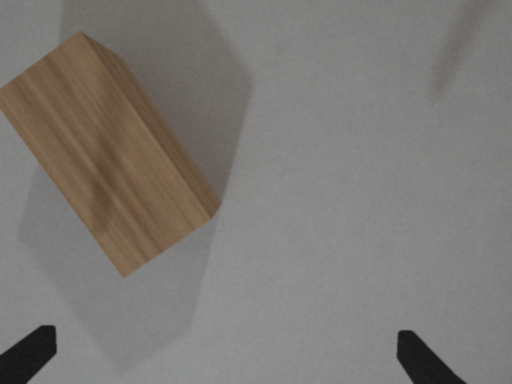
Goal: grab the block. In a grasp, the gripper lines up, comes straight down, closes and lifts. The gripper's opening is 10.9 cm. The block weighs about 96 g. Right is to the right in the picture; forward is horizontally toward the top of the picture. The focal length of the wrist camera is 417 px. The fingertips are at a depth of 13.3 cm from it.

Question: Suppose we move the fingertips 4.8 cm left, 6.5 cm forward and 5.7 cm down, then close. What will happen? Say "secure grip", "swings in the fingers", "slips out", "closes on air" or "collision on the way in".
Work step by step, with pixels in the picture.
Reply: Open fingertips: [3, 140] and [250, 142]
Their height above the table: 1.8 cm
Way in: clear.
The fingers overlap it by 2.9 cm from their tips.
Width at the pads: 5.2 cm
Once gripped, the pads press on it about 25° from head-on.
Weight: about 96 g
Center of mass: [123, 156], 0.8 cm horizontally from the middle of where it's gripped
The pads can hold that.
Answer: secure grip

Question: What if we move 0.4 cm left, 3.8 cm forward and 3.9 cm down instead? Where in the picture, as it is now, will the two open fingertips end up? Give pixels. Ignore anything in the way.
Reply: [87, 205] and [357, 208]

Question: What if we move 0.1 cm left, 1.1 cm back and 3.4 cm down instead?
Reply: [97, 327] and [367, 331]

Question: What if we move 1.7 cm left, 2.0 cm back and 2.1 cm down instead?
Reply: [42, 364] and [331, 368]
